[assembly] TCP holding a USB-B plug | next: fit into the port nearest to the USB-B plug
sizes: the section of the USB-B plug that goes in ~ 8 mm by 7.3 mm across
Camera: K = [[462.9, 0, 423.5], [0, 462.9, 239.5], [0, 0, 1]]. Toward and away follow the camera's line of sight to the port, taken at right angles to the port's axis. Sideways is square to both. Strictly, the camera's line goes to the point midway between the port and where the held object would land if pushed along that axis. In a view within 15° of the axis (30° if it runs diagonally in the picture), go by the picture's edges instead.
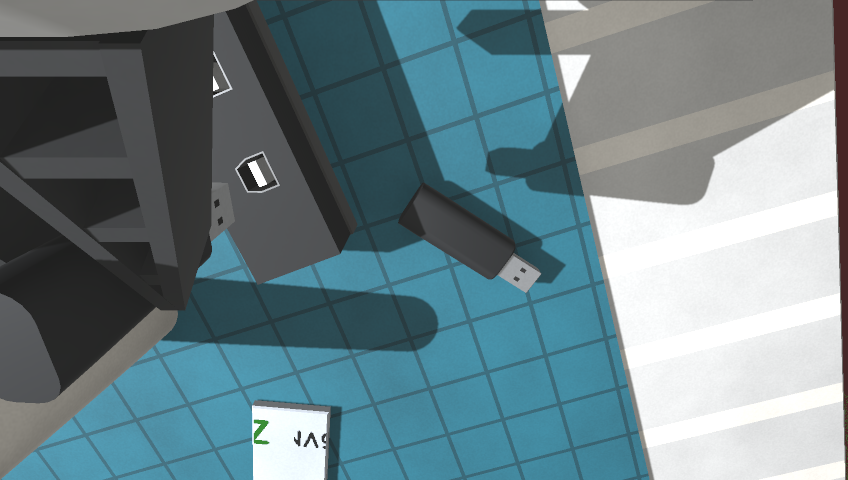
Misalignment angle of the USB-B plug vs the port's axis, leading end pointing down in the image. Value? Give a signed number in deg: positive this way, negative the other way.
-4
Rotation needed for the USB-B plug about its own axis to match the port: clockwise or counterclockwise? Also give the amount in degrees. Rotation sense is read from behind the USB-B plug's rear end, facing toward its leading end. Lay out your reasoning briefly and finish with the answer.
Across its leading end, its midline runs from (210, 182) to (217, 220)
Matched to the port, that would run from (203, 183) to (224, 219)
So it's rolled about 21° clockwise
So: Counterclockwise, 21°
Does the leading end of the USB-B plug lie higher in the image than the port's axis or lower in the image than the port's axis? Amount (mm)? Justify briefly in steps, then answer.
Leading end at (214, 201), port at (256, 174)
Gap along the axis ≈ 25.6 mm
Pushed straight in, it lands at (258, 177)
Its miss has a component of 3.3 px down in the image
Scale that way ≈ 4.18 px/mm
Offset = 3.3 / 4.18 = 0.8 mm
So: Lower, 0.8 mm
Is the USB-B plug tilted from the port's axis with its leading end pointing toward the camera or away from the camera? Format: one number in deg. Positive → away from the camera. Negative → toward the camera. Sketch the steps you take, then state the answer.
If it were straight, the USB-B plug would be seen about 28° from end-on
It's seen about 34° from end-on
Its rear end leans 34 - 28 = 6° away from the camera, so its leading end points toward the camera
So: -6
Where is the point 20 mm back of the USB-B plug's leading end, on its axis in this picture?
(154, 243)
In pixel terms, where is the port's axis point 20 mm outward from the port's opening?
(223, 192)
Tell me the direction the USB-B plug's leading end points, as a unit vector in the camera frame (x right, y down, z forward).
[0.06, -0.41, 0.91]
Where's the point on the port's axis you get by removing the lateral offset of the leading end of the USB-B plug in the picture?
(211, 198)
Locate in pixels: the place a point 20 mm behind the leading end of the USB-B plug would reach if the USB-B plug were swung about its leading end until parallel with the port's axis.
(159, 231)
